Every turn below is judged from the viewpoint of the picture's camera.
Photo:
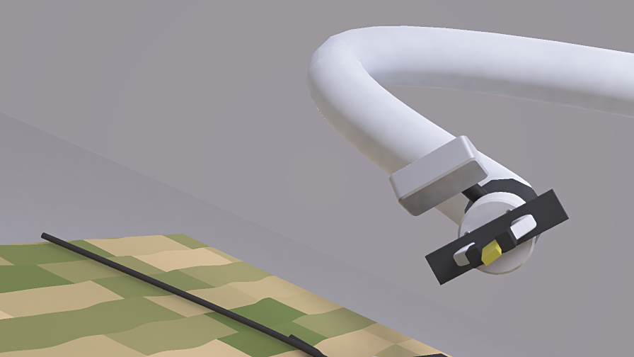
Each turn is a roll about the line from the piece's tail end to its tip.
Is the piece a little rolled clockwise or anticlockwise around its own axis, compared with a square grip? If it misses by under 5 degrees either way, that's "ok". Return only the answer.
Anticlockwise

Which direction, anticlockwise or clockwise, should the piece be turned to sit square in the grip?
Clockwise

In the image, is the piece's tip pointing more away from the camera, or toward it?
Toward
